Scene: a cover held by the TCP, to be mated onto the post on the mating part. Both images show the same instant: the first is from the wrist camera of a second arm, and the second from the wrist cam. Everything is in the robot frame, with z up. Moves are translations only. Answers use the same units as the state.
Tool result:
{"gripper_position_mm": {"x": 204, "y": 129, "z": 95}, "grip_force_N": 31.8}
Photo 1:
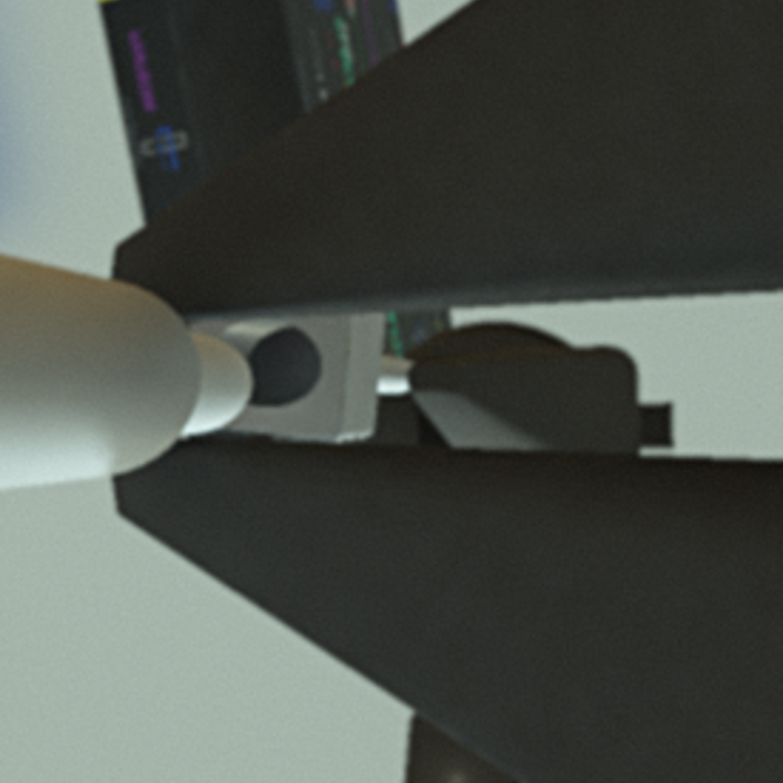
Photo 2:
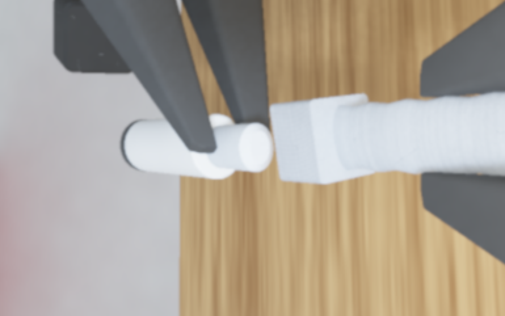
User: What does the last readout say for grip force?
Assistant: 31.8 N
